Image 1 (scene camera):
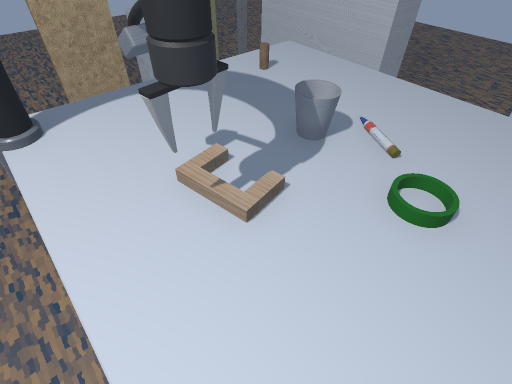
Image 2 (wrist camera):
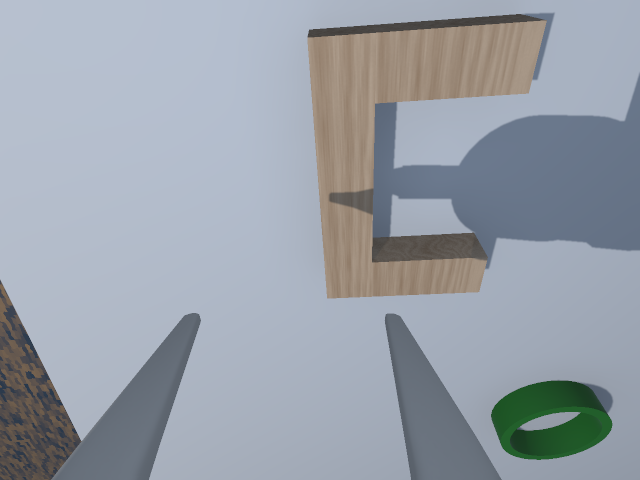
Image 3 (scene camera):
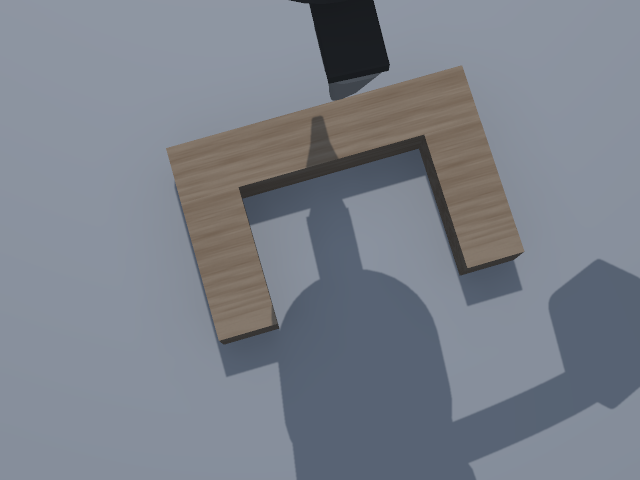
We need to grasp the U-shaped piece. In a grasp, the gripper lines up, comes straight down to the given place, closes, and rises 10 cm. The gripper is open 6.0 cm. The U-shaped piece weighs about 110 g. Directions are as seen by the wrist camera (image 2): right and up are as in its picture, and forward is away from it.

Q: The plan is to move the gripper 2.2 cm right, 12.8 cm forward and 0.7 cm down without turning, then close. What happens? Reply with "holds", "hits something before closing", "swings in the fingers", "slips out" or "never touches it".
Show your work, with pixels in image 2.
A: Open fingertips: (295, 288) and (385, 288)
Their height above the table: 0.9 cm
Way in: clear.
Between the pads: nothing. They close 0.3 cm to the side of it.
Answer: never touches it

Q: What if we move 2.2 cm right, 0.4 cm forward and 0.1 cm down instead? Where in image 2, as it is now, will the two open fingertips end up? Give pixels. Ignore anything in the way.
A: (268, 319) and (447, 319)

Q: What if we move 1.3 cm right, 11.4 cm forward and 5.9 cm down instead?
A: (279, 374) and (375, 374)

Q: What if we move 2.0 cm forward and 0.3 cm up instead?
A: (216, 299) and (376, 299)
